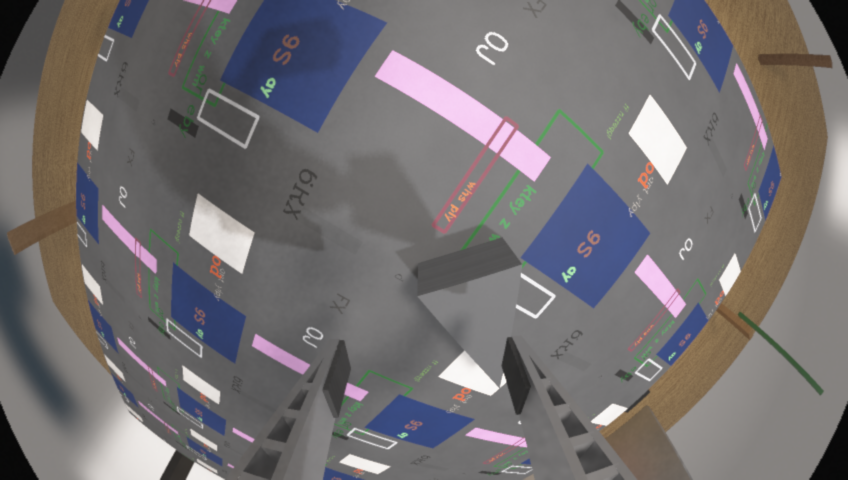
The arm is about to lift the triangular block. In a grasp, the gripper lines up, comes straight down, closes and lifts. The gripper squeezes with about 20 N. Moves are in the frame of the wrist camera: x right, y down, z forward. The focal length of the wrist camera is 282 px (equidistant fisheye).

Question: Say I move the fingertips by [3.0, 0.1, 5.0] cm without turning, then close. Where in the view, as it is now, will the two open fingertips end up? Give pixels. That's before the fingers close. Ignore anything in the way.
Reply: [424, 322] and [529, 317]

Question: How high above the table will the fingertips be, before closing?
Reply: 3.7 cm

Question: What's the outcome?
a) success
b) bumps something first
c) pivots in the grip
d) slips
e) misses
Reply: a

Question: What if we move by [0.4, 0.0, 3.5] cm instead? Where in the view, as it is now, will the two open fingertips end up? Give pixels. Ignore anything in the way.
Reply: [373, 328] and [493, 325]

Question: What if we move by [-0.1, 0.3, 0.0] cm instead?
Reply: [346, 360] and [500, 358]

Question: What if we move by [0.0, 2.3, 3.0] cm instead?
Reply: [365, 372] and [485, 370]

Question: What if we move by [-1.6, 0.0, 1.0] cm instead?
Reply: [320, 343] and [461, 345]

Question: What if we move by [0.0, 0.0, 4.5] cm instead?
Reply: [368, 323] and [481, 321]

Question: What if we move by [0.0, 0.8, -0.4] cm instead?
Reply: [347, 376] and [504, 374]

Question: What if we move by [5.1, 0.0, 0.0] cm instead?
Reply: [476, 355] and [607, 338]
